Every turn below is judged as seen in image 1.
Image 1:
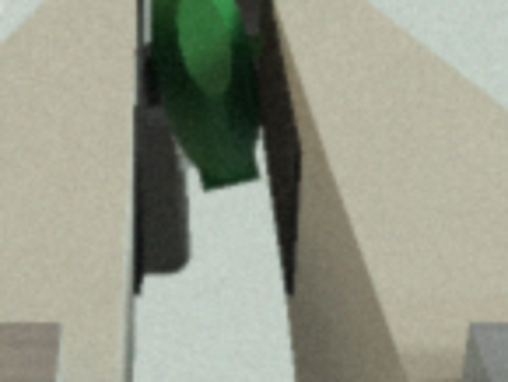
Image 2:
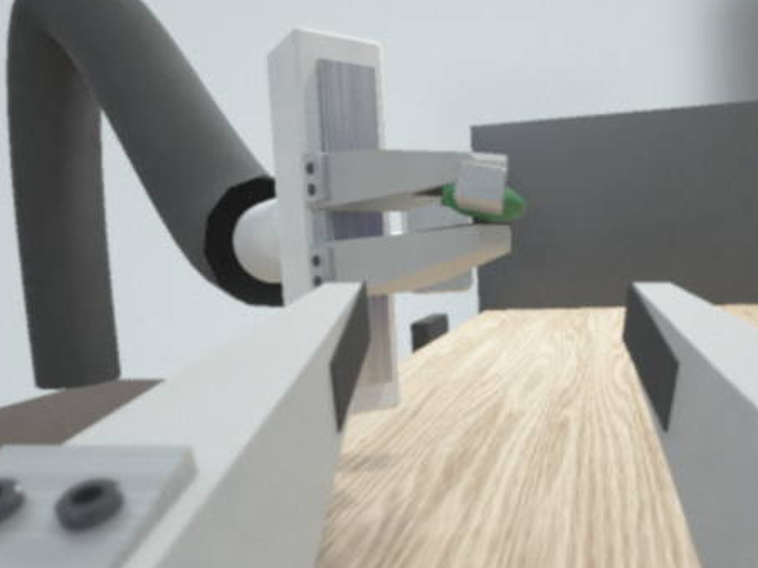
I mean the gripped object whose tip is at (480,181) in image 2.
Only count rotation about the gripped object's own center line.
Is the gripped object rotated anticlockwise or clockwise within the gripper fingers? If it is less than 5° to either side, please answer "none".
anticlockwise
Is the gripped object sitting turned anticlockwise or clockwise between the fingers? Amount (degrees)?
anticlockwise, 13°
